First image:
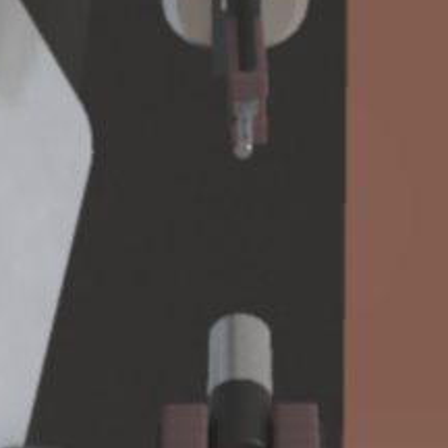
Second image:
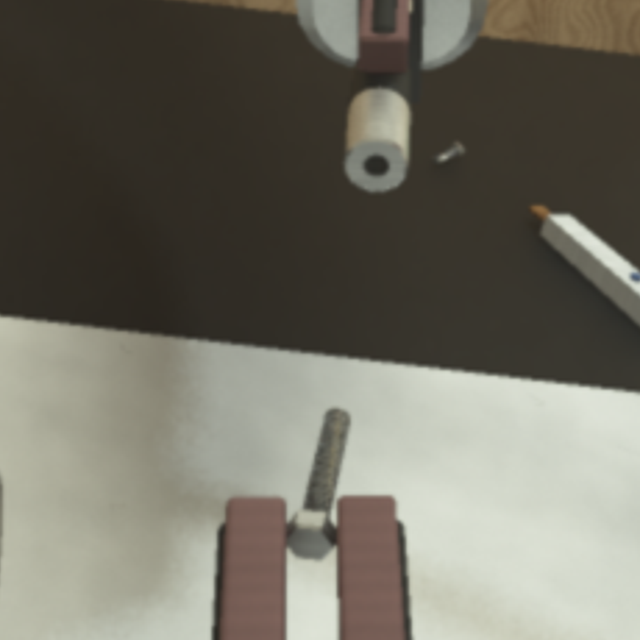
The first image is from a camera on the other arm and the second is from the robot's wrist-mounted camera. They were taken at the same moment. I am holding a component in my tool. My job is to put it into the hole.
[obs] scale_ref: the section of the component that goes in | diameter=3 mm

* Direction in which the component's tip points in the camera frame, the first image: [-0.01, 0.53, -0.85]
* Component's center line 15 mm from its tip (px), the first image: x=245, y=113
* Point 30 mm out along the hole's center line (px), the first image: x=239, y=209
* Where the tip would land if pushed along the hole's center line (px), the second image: x=357, y=161

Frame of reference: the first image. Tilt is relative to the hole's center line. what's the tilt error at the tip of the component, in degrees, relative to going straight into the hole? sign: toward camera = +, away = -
+5.7°

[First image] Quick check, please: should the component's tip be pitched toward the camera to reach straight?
No
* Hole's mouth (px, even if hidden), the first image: x=239, y=334
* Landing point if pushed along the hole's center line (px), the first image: x=244, y=347
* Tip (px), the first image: x=242, y=151
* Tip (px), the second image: x=338, y=417
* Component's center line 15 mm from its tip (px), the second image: x=315, y=513

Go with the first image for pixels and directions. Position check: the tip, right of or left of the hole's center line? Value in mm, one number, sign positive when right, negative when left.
0.6

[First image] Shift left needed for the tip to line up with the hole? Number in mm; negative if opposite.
0.6
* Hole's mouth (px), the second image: x=376, y=165
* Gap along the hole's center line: 50.5 mm

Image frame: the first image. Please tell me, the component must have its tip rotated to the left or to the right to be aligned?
To the right.

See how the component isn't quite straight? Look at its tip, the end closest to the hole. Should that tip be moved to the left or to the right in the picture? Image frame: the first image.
Right

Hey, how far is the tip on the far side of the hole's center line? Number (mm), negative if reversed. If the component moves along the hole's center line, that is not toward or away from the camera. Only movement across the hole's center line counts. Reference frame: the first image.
2.6

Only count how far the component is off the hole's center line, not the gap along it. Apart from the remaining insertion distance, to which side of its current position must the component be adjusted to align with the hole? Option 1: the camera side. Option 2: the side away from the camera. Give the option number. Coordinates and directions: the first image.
1
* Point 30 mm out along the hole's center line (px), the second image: x=368, y=304

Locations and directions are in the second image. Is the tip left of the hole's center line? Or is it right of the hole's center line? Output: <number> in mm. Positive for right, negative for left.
-2.6

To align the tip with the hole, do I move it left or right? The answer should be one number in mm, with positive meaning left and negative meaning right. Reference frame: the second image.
-2.6
